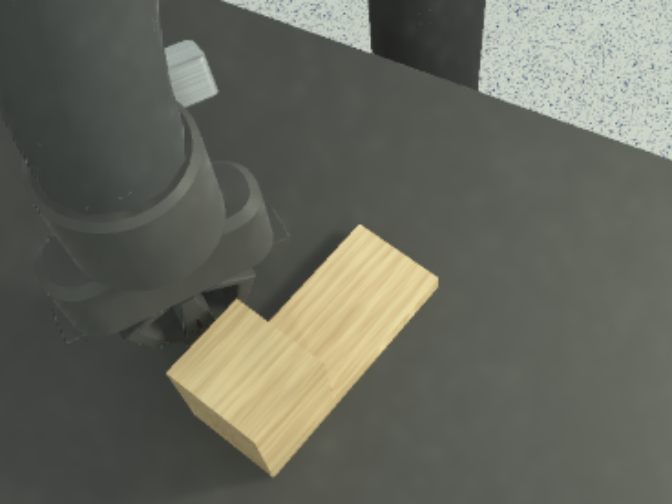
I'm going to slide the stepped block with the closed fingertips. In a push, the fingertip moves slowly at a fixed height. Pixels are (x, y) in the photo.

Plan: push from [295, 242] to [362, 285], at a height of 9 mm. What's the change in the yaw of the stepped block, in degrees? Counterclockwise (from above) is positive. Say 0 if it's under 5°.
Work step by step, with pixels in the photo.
In the photo, it goes mostly right.
The center of mass is at [280, 369]. Projected to the push's height, it's at [284, 380].
The push's line passes above the center of mass.
Pushing right, above the center of mass, turns it clockwise.
Answer: -22
